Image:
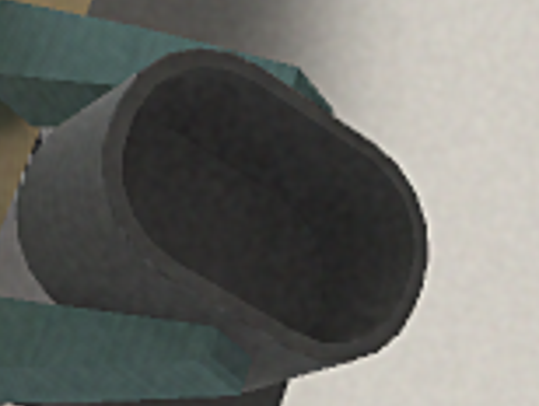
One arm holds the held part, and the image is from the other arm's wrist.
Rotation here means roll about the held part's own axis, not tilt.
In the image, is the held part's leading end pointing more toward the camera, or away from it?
Toward
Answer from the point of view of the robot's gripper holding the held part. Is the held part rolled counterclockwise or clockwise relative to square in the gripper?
Counterclockwise
